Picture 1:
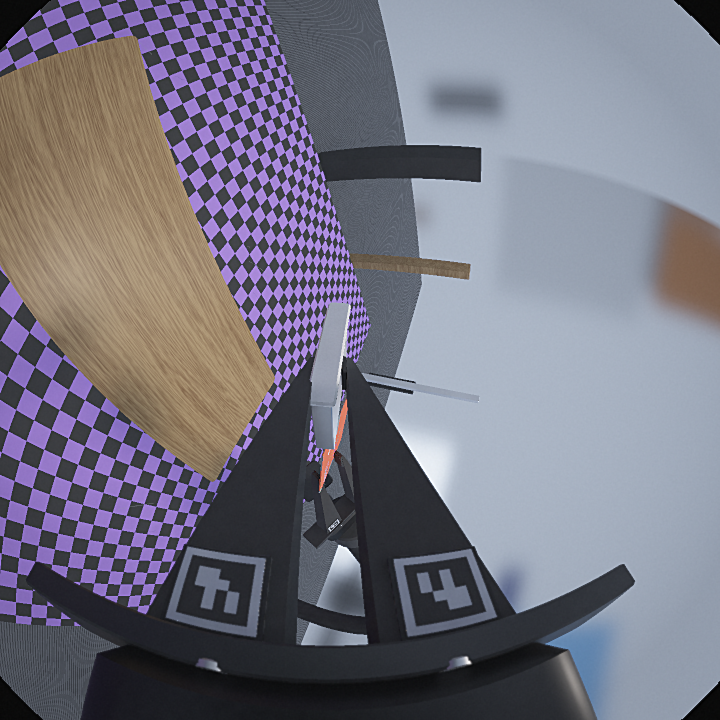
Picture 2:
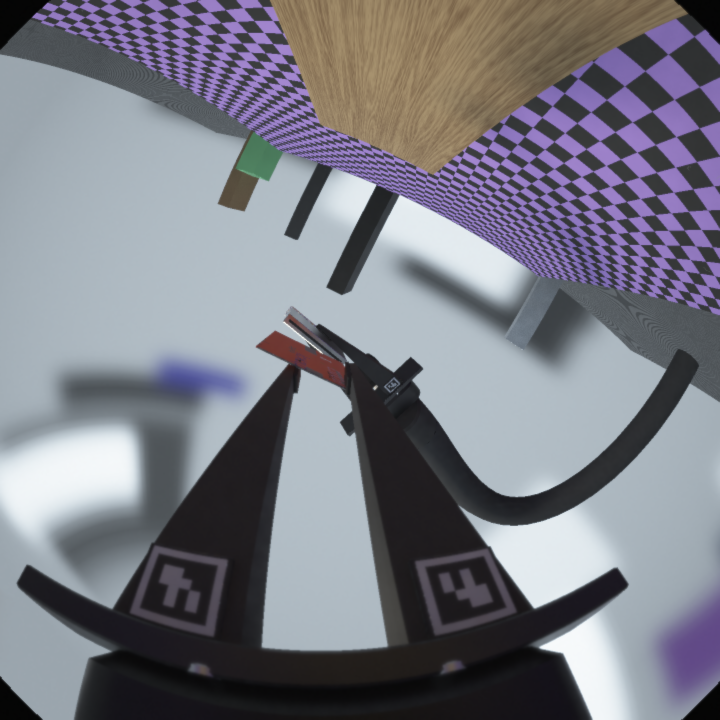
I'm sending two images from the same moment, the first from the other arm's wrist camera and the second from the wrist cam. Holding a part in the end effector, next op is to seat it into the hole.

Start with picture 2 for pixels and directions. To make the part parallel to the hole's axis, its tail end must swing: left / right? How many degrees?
left, 1°
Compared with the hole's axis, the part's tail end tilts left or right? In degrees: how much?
right, 1°
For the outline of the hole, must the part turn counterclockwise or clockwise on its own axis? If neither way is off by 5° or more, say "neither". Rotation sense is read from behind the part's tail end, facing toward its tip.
clockwise
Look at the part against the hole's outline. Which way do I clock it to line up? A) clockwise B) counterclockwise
A
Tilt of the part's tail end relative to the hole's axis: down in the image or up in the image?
up
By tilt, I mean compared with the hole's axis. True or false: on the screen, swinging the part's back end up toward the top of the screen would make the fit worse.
True
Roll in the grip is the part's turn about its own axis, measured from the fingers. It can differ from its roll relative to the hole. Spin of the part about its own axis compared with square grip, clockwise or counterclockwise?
clockwise
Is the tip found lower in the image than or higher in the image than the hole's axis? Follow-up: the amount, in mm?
higher, 2.5 mm
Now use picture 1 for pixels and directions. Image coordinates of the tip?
(338, 417)
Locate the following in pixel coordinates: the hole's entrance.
(332, 397)
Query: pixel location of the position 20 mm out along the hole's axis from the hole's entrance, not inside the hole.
(333, 418)
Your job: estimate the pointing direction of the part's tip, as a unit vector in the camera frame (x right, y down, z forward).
[0.15, -0.63, -0.76]
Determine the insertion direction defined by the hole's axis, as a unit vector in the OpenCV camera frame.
[0.05, -0.70, -0.71]
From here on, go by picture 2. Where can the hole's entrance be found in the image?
(315, 341)
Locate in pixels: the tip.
(308, 347)
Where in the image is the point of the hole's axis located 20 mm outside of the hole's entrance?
(316, 348)
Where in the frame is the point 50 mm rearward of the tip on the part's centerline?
(310, 359)
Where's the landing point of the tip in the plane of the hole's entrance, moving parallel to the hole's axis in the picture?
(308, 338)
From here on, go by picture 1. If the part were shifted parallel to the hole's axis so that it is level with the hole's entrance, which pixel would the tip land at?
(337, 389)
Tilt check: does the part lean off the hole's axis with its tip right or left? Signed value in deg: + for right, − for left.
5
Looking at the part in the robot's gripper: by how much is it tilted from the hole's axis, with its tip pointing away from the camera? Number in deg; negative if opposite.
-5
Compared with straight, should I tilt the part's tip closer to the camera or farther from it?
Farther from the camera.
